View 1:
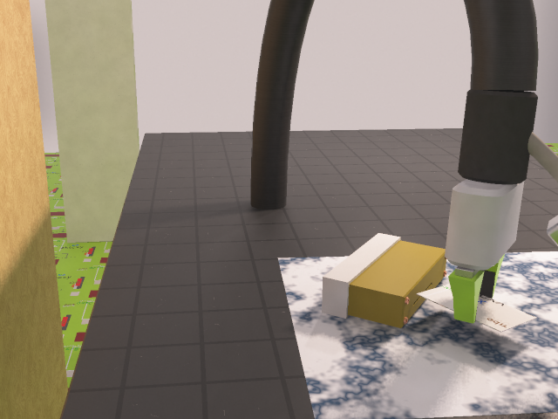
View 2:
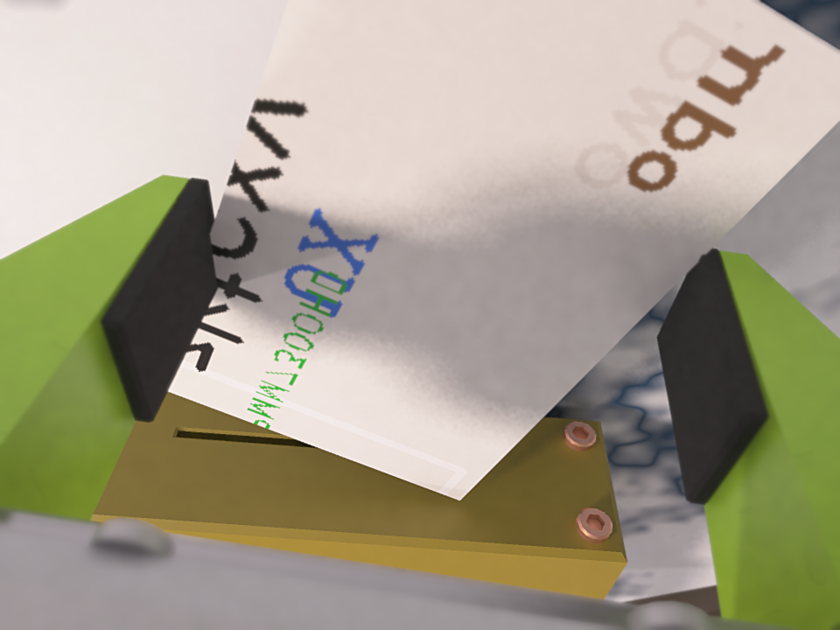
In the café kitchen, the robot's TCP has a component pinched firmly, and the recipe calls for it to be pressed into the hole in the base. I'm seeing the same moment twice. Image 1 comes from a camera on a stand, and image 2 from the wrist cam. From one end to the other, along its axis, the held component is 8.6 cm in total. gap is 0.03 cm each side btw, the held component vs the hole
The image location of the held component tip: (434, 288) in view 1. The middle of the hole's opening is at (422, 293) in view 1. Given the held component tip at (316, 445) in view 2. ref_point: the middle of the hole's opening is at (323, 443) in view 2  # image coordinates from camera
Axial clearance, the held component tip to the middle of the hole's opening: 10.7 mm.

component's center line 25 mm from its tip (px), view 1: (457, 298)
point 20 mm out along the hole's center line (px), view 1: (444, 298)
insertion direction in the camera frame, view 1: [-0.87, -0.16, 0.47]
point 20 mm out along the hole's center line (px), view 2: (322, 373)
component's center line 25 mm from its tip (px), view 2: (375, 355)
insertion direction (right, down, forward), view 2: [-0.08, 0.71, 0.70]
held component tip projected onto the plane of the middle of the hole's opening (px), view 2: (318, 479)
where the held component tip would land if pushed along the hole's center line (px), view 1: (423, 286)

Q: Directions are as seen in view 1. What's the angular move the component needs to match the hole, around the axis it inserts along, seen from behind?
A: 5 degrees counterclockwise

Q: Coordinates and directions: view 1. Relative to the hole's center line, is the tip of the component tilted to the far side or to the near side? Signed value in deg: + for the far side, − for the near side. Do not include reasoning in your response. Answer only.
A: 19

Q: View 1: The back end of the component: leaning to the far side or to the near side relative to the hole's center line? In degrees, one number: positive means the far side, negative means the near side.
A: -19

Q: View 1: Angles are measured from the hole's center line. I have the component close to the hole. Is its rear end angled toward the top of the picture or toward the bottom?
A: Bottom

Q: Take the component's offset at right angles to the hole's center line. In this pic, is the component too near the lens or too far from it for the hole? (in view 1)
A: Too near

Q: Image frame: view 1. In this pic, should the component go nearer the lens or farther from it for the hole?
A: Farther
